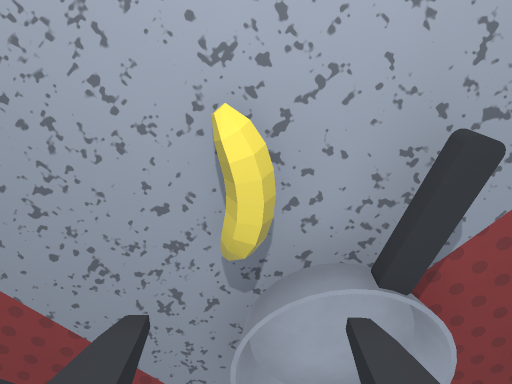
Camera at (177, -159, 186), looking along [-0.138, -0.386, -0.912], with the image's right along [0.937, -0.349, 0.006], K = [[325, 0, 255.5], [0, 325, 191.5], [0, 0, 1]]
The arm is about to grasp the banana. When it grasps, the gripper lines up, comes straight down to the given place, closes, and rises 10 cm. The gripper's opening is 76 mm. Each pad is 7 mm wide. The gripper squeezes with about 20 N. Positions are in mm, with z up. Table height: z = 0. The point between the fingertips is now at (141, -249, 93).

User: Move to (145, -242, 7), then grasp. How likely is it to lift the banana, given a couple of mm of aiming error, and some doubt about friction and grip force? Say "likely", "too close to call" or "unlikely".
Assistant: likely

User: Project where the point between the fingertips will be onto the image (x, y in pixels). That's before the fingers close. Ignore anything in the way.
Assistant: (253, 204)

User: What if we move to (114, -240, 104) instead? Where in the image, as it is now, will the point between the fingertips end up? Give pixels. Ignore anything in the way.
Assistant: (167, 348)

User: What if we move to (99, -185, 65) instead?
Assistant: (96, 186)

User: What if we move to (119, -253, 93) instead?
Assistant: (202, 343)

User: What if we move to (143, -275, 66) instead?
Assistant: (273, 315)
